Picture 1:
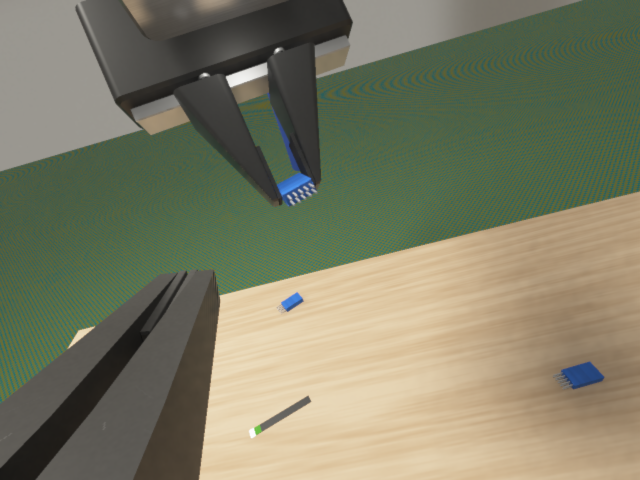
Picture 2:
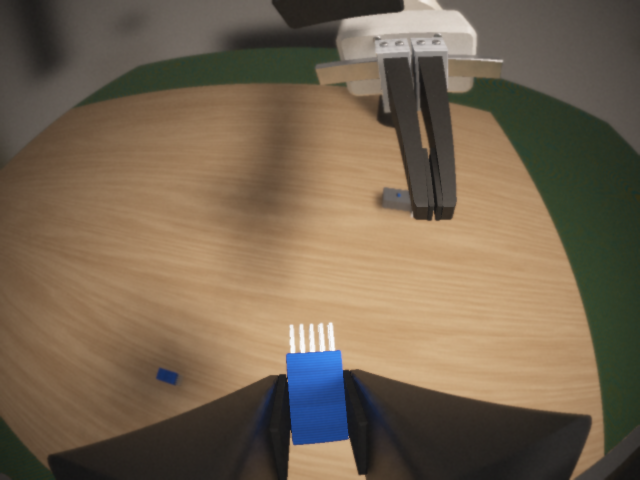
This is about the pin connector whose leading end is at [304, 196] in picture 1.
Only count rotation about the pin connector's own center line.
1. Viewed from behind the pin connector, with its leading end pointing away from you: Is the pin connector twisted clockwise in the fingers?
Yes
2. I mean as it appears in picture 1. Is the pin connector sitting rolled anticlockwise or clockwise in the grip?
Anticlockwise
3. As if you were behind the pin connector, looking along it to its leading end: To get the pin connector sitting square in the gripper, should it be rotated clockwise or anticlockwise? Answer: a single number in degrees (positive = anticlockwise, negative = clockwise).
+7
